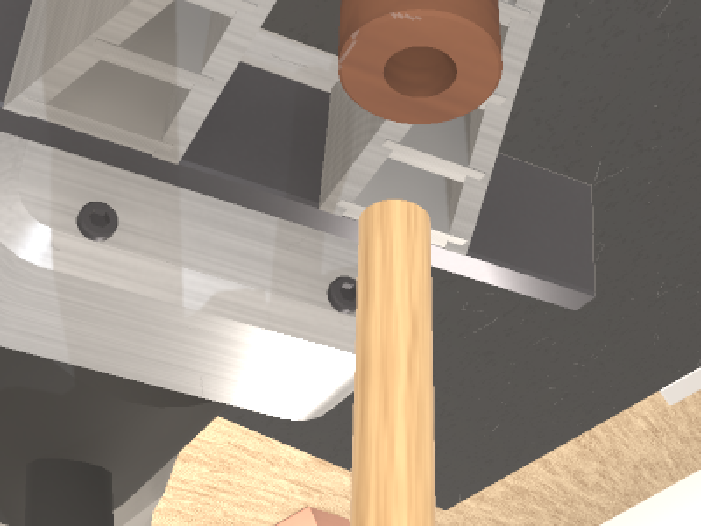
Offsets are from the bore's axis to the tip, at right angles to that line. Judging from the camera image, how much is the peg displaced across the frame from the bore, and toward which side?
2.4 mm toward the left
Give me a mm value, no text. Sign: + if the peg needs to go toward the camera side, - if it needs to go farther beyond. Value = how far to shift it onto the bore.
1.9
